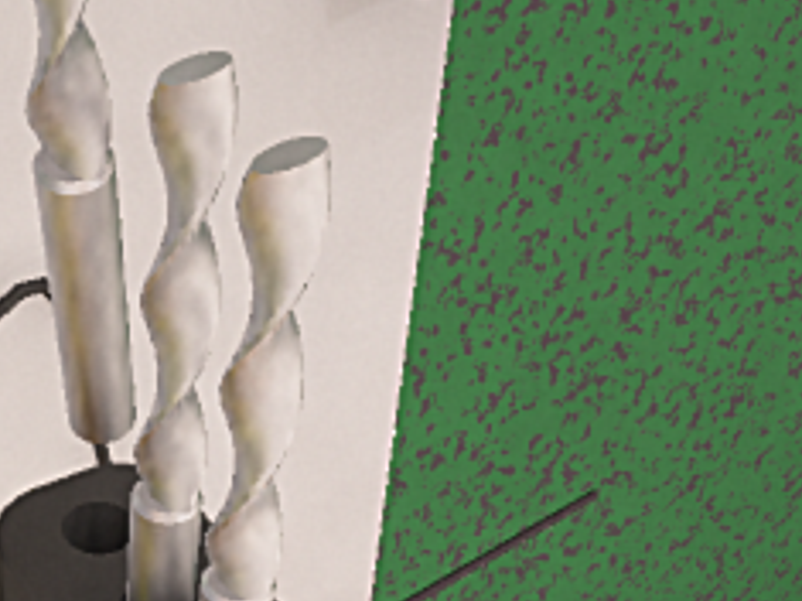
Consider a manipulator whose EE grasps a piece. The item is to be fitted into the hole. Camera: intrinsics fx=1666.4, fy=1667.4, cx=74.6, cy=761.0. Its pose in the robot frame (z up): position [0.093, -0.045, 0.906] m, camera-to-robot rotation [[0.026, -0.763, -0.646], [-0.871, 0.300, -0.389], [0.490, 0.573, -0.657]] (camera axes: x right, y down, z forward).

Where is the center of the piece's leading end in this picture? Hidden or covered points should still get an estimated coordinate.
[102, 420]
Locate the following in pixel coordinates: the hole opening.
[98, 527]
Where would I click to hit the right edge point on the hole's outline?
[136, 528]
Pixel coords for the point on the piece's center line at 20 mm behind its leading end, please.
[85, 271]
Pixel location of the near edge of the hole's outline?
[98, 554]
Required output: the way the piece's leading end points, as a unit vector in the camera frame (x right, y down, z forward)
[0.08, 0.43, 0.90]
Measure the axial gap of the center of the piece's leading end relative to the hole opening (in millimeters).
12.3
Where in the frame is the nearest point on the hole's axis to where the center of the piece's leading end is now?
[101, 431]
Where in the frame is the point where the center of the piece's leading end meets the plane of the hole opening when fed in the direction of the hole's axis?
[100, 516]
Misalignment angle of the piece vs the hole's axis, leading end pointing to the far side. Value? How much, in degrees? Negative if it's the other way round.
+12
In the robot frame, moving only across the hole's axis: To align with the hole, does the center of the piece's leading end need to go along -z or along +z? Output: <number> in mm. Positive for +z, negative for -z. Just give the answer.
+1.3
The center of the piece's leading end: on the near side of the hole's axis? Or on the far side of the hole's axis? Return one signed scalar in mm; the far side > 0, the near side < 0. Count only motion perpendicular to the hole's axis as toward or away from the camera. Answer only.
+1.6
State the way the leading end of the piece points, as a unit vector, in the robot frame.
[-0.91, -0.29, -0.30]
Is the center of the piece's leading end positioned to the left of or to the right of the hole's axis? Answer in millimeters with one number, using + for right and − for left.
+0.1
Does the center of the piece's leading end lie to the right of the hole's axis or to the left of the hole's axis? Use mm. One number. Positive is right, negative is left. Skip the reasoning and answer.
+0.1
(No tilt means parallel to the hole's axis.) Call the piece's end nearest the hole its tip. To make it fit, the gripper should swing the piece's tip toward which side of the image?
Left
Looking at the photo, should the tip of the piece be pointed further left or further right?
It should be pointed further left.
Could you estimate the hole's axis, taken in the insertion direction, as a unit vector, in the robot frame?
[-0.98, -0.12, -0.17]
